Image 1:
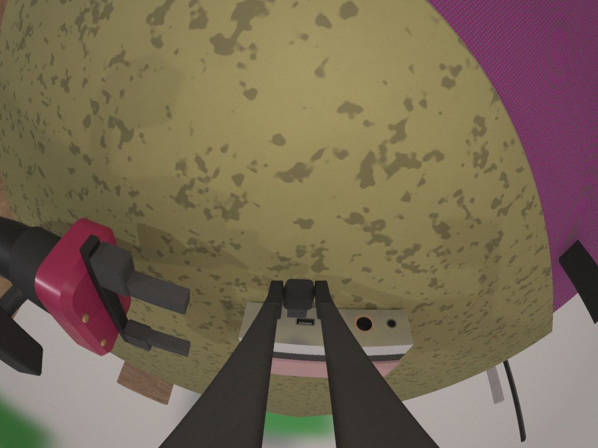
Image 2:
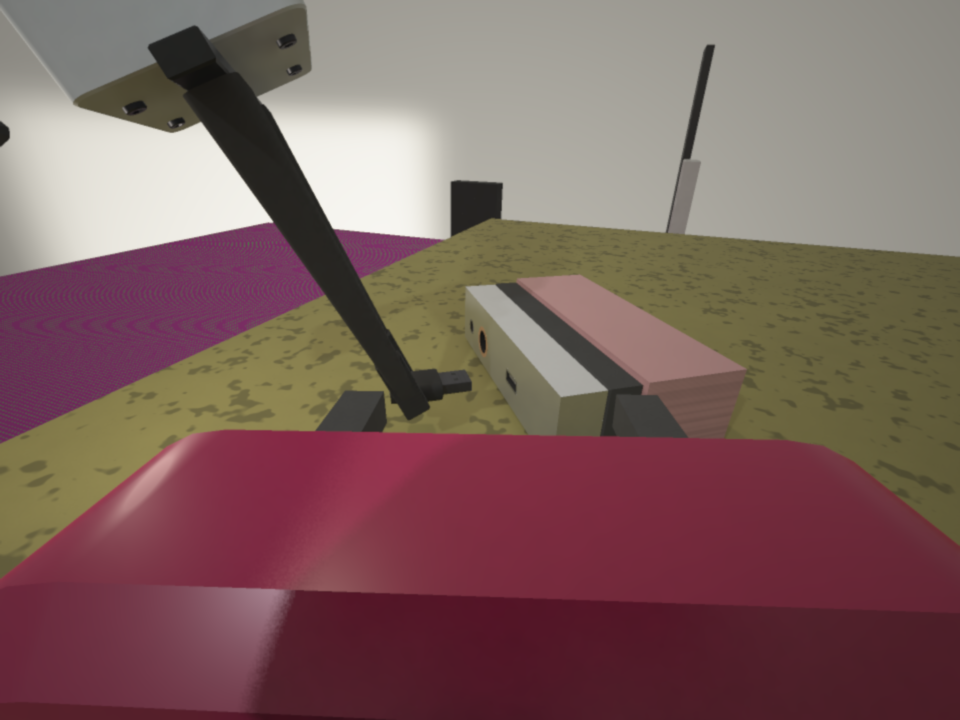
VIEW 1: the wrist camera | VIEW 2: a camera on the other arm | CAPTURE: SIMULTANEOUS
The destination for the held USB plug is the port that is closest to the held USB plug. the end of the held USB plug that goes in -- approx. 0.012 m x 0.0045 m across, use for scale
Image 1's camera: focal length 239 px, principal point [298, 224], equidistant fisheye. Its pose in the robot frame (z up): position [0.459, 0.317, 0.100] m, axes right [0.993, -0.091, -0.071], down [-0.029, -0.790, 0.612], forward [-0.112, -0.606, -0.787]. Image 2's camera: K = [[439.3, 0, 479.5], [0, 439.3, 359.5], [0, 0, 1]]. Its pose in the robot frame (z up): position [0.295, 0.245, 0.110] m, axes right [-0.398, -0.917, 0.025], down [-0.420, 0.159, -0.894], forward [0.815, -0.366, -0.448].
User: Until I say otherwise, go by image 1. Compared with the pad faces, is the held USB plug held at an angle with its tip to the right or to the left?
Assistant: Left
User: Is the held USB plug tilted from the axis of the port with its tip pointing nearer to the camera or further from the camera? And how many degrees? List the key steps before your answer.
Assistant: If it were straight, the held USB plug would be seen about 30° from end-on
It's seen about 32° from end-on
Its rear end leans 32 - 30 = 2° further from the camera, so its tip points nearer to the camera
=> Nearer, 2 degrees
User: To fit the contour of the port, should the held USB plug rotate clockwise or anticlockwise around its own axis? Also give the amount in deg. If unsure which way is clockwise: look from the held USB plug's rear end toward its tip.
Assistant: Clockwise, 4 degrees
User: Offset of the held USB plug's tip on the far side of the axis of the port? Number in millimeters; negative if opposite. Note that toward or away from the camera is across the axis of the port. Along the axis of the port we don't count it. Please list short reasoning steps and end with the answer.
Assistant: Image 1: tip at [296, 314], port at [305, 321]
Image 2: tip at [468, 379], port at [511, 381]
Let g be the gap along the axis, d the offset away from image 1's camera, and s the offset to the right in image 1
s ≈ -6.3 mm
In image 1 it looks 3.8 mm out along the axis: 0.48 g + 0.88 d + 0.03 s = 3.8
In image 2 it looks 17.1 mm out along the axis: 0.95 g + 0.17 d + 0.28 s = 17.1
Solving: g = 21.1 mm, d = -7.0 mm
=> -7.0
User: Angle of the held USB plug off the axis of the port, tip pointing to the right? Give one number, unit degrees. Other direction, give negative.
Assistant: -2
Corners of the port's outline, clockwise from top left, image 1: [297, 318], [314, 319], [313, 325], [296, 323]
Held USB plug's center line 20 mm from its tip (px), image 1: [298, 296]
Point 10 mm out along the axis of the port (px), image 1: [306, 314]
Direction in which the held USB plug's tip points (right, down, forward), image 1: [-0.06, 0.80, 0.60]
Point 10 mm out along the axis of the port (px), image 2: [489, 384]
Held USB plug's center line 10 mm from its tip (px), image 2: [444, 383]
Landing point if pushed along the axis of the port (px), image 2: [517, 374]
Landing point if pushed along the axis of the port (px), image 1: [295, 329]
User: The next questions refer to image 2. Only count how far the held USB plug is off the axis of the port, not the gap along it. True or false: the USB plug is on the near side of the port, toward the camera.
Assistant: True
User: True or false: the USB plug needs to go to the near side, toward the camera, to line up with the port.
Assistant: False
